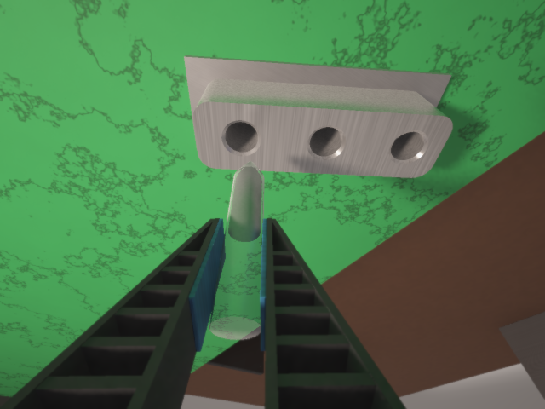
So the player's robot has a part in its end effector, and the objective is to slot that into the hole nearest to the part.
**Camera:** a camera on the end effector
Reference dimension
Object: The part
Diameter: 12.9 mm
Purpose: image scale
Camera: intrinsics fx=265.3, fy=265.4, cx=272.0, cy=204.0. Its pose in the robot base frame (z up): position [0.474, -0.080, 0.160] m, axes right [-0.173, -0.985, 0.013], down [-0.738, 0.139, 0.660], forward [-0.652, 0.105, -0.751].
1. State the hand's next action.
Shift the part 5.8 mm left and 1.7 mm to the near side. Then guide it straight in.
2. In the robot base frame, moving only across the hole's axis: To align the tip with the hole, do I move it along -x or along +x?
+x
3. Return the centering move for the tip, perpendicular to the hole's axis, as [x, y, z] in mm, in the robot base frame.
[3.5, 4.8, 0.0]
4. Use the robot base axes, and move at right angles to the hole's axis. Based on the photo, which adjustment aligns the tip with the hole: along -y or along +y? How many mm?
+y, 4.8 mm
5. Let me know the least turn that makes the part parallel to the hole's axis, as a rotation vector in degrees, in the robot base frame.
[0, 0, 0]
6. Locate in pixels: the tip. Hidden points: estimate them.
(250, 164)
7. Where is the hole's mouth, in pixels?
(241, 139)
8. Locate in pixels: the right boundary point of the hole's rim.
(257, 141)
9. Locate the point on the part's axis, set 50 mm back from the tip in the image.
(242, 251)
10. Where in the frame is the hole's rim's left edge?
(224, 136)
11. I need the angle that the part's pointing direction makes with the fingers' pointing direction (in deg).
20°
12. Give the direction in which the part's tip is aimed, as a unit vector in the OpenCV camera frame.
[-0.01, -0.66, 0.75]
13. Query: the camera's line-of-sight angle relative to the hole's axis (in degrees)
28°
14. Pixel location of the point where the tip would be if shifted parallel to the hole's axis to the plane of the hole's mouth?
(252, 143)
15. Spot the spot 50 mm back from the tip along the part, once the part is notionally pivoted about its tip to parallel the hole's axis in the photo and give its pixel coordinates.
(242, 251)
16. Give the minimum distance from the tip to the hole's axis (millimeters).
6.0 mm
